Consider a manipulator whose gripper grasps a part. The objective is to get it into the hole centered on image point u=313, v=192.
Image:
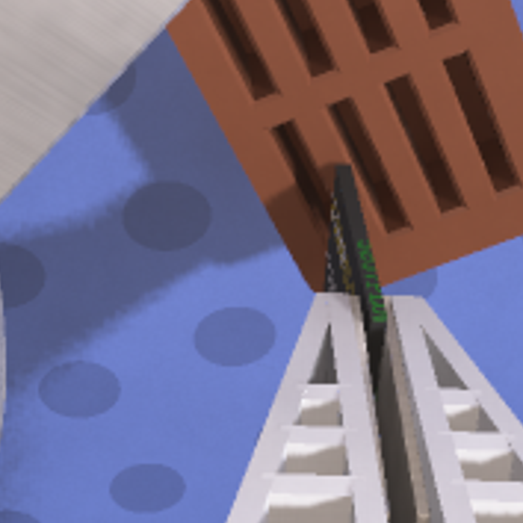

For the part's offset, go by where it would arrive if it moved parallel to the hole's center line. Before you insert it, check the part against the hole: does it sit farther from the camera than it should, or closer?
Farther
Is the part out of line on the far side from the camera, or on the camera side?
On the far side from the camera, 6.7 mm.
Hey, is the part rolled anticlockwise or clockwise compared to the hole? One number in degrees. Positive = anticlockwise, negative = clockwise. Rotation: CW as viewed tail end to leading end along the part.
-26
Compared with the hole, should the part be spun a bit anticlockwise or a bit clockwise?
anticlockwise
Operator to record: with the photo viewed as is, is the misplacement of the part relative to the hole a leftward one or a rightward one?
Rightward
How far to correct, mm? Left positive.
2.1 mm
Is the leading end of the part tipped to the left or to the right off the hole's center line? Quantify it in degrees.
0 deg
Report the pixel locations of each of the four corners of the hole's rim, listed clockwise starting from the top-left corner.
(269, 131), (291, 123), (355, 248), (334, 256)
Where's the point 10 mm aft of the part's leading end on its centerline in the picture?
(345, 276)
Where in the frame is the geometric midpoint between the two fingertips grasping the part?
(364, 349)
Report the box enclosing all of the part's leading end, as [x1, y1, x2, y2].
[322, 163, 350, 295]
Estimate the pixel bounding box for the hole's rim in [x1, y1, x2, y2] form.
[269, 123, 355, 256]
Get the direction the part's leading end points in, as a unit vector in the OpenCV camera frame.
[-0.07, -0.53, 0.84]
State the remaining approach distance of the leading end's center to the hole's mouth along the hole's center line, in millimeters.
1.6 mm
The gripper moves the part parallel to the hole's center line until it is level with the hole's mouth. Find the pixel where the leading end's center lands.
(334, 224)
